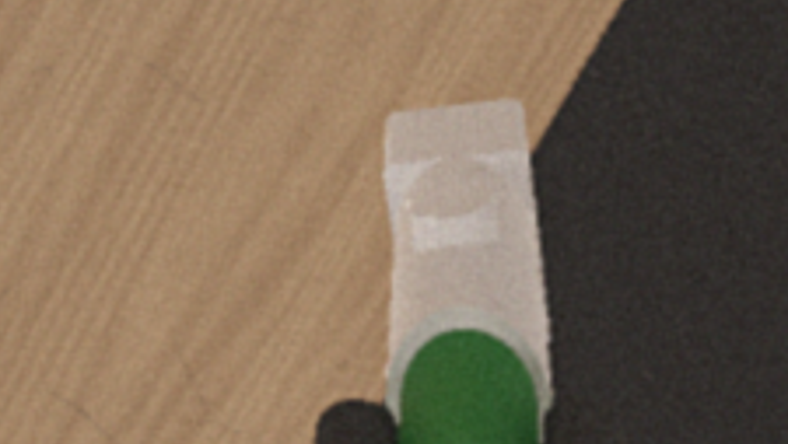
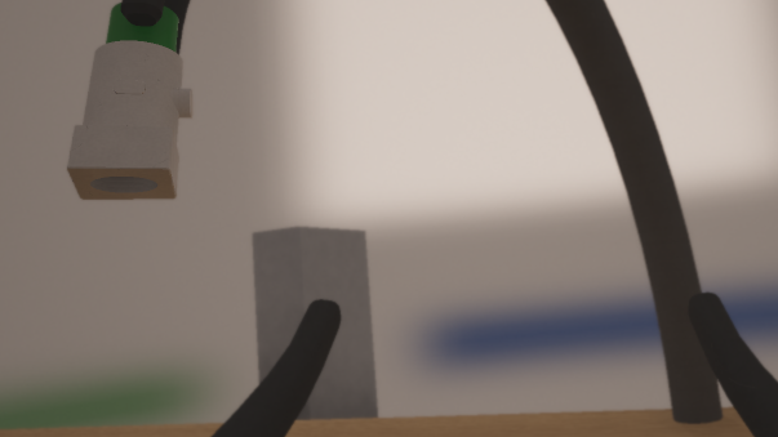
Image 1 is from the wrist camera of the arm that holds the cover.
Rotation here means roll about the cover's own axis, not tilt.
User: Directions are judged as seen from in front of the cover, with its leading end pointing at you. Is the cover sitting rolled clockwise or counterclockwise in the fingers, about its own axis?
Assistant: Clockwise
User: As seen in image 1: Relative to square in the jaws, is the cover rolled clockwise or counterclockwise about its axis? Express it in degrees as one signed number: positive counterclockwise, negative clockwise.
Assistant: +6.0
